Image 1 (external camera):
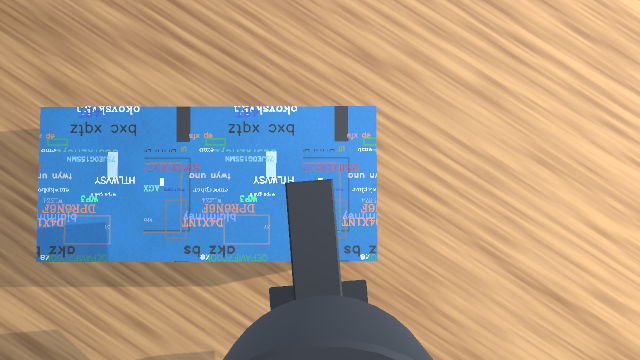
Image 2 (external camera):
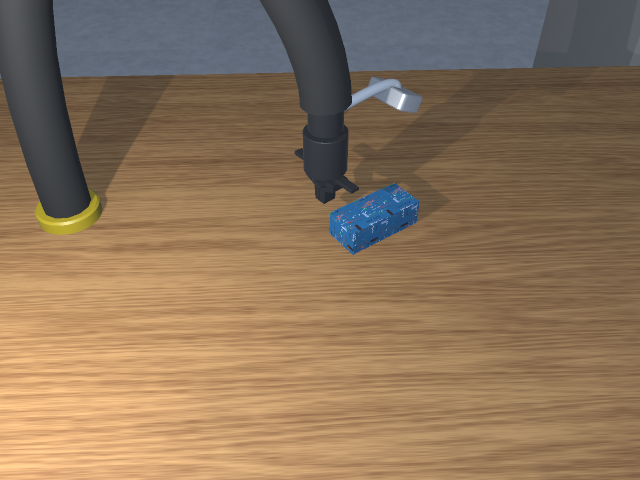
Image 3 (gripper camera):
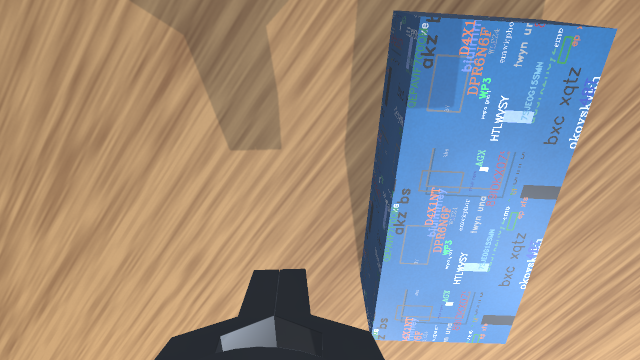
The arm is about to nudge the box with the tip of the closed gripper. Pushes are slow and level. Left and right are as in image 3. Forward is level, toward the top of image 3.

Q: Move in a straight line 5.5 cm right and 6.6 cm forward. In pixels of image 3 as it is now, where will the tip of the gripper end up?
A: (450, 123)

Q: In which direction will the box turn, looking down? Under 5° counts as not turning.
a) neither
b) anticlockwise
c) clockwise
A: c

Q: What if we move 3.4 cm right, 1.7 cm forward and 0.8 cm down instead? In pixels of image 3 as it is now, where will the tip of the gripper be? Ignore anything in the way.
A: (370, 240)

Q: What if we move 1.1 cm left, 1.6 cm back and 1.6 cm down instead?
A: (261, 294)
